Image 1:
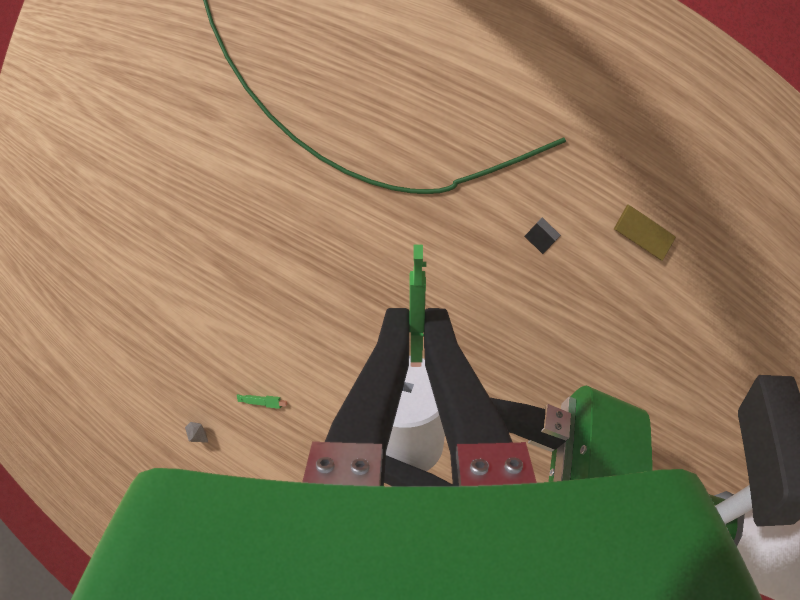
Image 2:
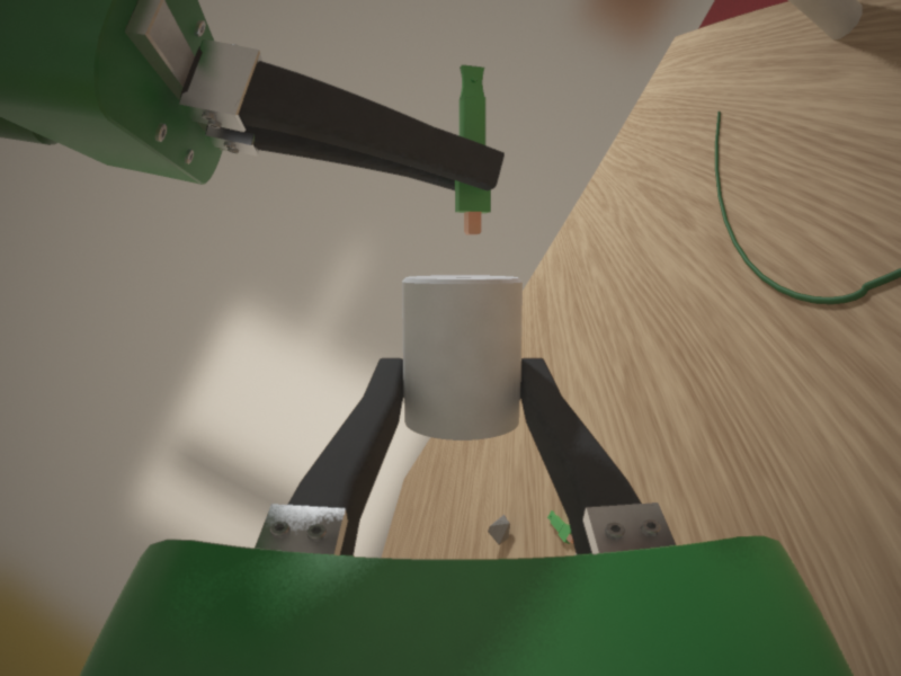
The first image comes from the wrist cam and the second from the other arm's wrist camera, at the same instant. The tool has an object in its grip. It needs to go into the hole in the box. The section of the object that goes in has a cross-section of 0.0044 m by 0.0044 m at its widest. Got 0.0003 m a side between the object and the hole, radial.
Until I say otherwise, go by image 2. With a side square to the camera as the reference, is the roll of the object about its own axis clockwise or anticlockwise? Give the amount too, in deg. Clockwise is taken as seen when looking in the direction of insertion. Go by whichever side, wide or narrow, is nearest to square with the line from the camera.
Can't tell exactly from this view: probably between 1.0° anticlockwise and 40.0° anticlockwise. A closer look or another angle would help.

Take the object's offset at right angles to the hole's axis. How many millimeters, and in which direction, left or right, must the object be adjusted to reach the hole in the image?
2.9 mm, left

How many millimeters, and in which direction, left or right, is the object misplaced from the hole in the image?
2.9 mm, right

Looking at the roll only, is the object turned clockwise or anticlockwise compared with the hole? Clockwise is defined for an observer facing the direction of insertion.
Anticlockwise

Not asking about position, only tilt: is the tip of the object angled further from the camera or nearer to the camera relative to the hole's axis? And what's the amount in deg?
0.0°

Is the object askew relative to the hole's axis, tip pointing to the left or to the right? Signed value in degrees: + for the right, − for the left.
0.0

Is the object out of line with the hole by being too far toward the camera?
Yes

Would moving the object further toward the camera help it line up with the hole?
No
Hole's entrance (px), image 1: (407,387)
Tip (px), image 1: (416,363)
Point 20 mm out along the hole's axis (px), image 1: (407,357)
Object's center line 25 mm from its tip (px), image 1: (416,320)
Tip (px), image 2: (472,234)
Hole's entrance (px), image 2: (463,277)
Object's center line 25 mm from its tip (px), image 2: (472,158)
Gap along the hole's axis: 13.9 mm
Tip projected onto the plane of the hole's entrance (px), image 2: (472,277)
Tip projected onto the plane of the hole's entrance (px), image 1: (415,383)
